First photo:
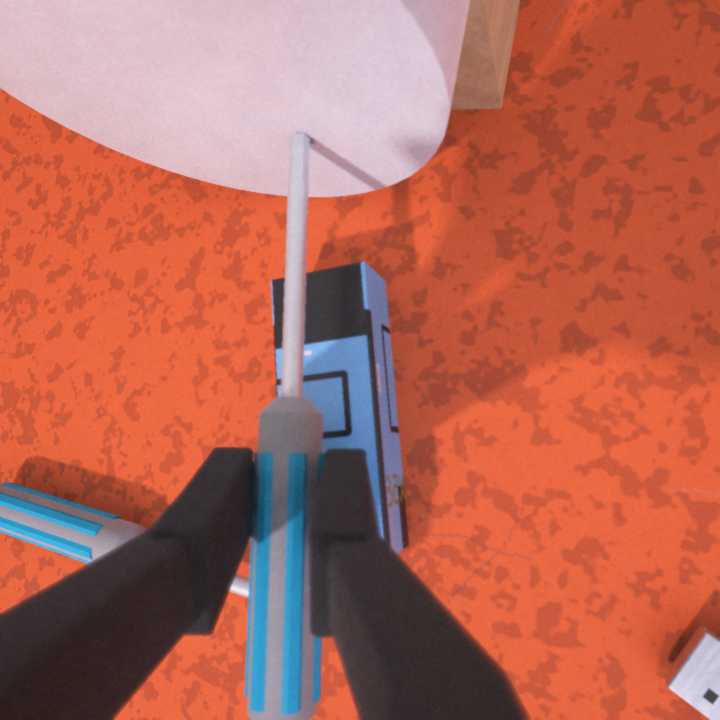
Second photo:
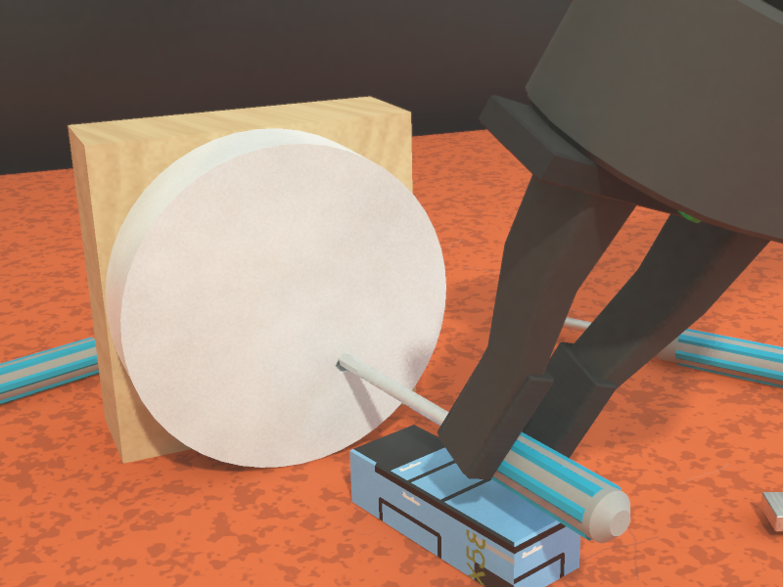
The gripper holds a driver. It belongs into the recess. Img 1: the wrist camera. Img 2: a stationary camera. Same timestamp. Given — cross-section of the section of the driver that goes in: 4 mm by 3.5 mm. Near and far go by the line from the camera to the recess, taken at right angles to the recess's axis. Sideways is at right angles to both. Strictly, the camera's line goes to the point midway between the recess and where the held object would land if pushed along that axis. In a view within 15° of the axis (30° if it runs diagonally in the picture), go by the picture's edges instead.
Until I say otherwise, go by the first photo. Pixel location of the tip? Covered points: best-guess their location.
(299,137)

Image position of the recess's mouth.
(304,140)

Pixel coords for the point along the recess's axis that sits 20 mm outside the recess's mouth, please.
(284,234)

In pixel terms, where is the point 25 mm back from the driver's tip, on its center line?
(296,257)

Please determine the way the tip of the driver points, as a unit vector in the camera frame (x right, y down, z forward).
[0.01, -0.99, 0.15]

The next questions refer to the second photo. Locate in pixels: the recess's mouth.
(343,364)

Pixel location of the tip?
(344,359)

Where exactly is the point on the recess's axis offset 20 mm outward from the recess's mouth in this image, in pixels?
(370,391)

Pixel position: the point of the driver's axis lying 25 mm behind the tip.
(393,388)

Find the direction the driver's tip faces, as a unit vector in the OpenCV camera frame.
[-0.56, -0.27, 0.78]

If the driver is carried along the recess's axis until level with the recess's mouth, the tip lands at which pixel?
(343,358)

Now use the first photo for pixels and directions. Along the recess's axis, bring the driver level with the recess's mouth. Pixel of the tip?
(300,135)

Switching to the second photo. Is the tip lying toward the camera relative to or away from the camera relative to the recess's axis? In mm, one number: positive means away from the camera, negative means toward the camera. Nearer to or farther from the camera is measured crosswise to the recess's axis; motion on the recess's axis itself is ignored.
-1.4

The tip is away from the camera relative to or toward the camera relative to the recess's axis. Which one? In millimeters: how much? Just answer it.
1.4 mm toward

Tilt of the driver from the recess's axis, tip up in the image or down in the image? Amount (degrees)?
9° down

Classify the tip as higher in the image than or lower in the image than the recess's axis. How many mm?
1.2 mm higher

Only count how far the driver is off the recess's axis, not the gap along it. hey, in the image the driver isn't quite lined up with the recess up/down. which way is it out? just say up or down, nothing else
up

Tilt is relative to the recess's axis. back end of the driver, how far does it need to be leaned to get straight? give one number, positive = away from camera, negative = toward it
-6°

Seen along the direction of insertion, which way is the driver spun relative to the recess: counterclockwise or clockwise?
It's spun clockwise.

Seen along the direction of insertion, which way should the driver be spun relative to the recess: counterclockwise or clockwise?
It should be spun counterclockwise.

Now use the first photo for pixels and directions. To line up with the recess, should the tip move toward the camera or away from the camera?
away

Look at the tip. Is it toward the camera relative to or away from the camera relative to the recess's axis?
toward

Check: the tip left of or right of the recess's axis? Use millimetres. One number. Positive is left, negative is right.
0.9

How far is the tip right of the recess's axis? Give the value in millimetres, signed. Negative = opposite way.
-0.9
